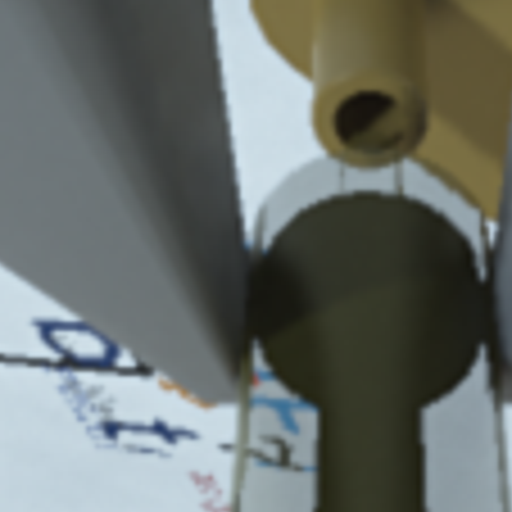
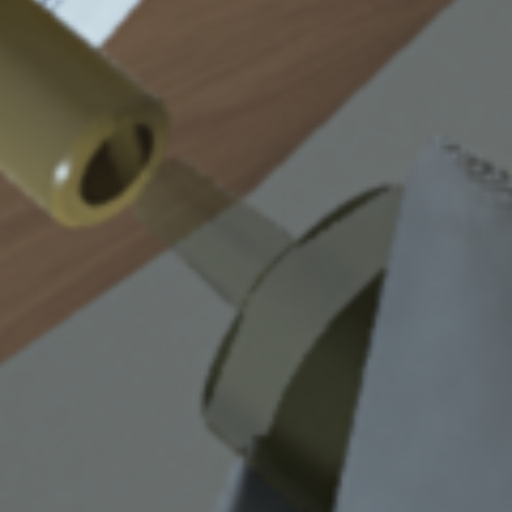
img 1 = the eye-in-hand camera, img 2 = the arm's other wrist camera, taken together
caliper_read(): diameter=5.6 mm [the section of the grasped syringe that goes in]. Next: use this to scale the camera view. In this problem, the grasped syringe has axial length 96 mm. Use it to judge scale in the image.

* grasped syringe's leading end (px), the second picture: [159, 187]
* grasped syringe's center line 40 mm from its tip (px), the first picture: [370, 495]
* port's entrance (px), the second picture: [117, 165]
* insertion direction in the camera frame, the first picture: [0.00, -0.63, 0.78]

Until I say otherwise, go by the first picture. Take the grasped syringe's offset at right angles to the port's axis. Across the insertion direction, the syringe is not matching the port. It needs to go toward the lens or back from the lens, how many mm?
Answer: Toward the lens, 1.5 mm.

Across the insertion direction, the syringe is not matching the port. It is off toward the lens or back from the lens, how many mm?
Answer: Back from the lens, 1.5 mm.
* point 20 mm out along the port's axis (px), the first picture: [370, 267]
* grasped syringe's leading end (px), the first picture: [370, 154]
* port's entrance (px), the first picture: [369, 122]
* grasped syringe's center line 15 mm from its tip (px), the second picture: [339, 335]
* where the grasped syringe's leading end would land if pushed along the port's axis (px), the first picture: [370, 137]
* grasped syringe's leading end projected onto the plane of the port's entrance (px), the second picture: [132, 164]
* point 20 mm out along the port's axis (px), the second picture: [358, 363]

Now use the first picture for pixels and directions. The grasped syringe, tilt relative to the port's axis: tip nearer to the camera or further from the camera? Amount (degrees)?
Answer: nearer, 0.5°

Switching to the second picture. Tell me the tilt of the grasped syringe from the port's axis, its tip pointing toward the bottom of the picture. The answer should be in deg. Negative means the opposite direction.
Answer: 0.0
